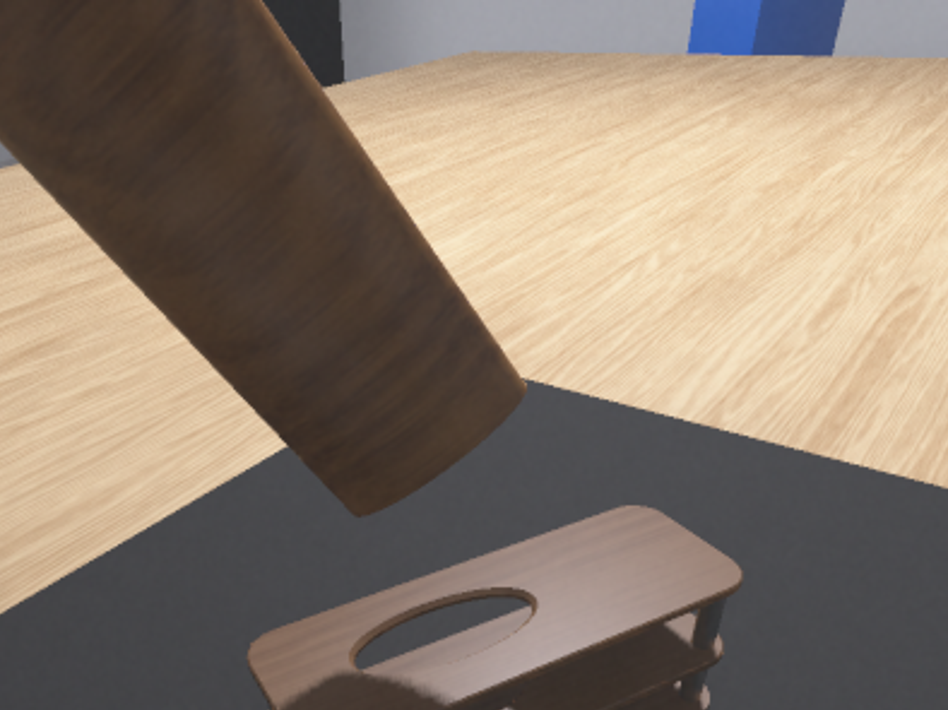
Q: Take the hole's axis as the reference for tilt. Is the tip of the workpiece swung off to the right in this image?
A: Yes.

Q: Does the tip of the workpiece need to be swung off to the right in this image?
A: No.

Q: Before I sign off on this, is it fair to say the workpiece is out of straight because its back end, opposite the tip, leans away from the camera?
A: No

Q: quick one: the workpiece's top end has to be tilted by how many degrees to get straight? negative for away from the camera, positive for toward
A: -7°

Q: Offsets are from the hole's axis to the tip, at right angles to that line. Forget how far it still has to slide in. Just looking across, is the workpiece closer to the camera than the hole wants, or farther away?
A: farther away

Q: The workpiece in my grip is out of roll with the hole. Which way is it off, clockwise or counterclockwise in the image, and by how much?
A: Clockwise, by 17°.

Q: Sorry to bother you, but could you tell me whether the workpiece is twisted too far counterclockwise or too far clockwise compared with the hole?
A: Clockwise

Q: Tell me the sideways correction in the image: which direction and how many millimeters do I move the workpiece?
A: Right, 2 mm
